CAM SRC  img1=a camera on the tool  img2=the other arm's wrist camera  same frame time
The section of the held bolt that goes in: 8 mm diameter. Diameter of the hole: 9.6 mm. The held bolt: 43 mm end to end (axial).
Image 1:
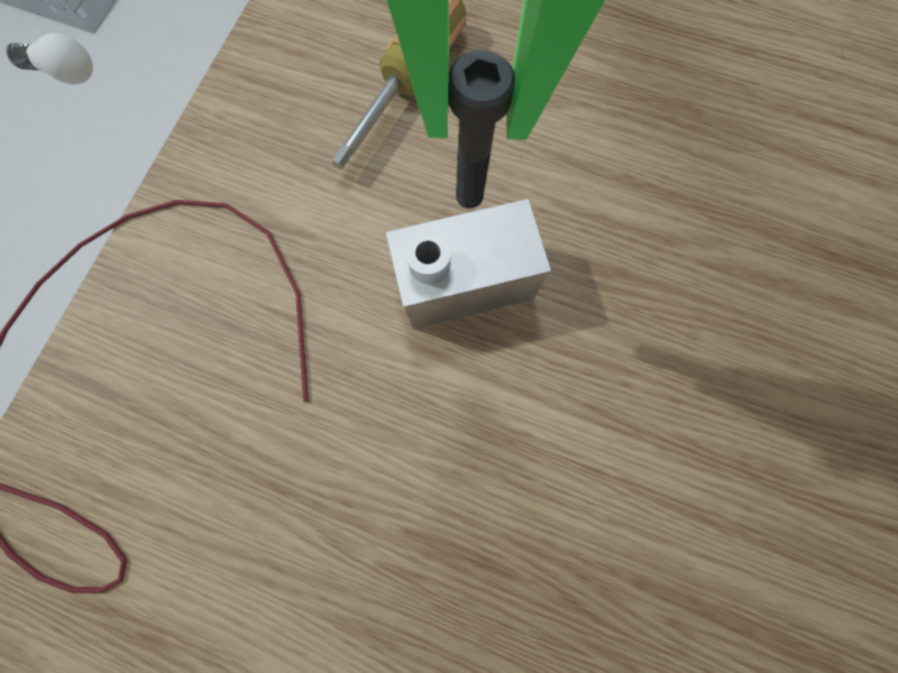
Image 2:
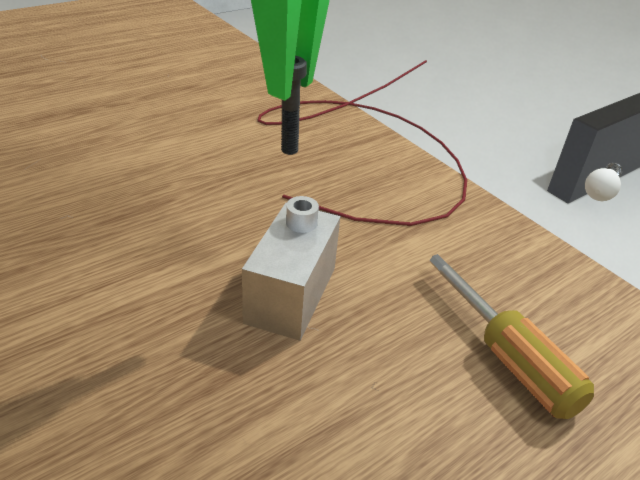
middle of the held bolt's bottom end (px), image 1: [469, 196]
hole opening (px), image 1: [427, 252]
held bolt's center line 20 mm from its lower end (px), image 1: [474, 152]
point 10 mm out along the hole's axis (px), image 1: [426, 240]
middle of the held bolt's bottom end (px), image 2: [289, 150]
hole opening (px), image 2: [302, 205]
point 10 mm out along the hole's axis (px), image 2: [303, 189]
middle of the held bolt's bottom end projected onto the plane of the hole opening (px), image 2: [286, 218]
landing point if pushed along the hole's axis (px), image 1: [466, 252]

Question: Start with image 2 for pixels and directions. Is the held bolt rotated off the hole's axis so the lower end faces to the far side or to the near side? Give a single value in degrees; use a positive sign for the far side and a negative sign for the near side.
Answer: 1
